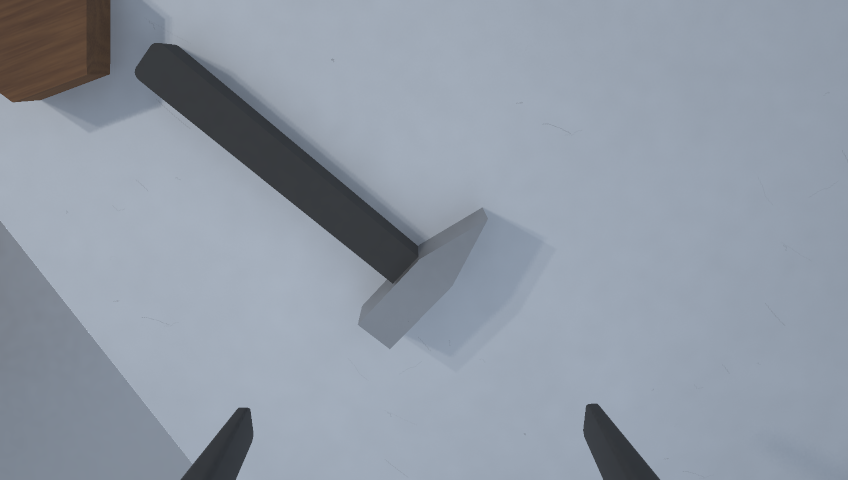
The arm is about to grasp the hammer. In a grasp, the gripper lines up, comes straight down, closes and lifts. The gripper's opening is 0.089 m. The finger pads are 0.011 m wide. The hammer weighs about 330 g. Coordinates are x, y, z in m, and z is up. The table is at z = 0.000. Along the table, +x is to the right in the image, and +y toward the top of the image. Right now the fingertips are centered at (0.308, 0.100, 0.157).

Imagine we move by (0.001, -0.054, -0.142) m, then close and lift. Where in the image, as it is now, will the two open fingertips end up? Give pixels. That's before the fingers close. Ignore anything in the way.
(340, 337) and (497, 335)

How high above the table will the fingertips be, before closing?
0.015 m

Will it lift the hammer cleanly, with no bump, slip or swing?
No
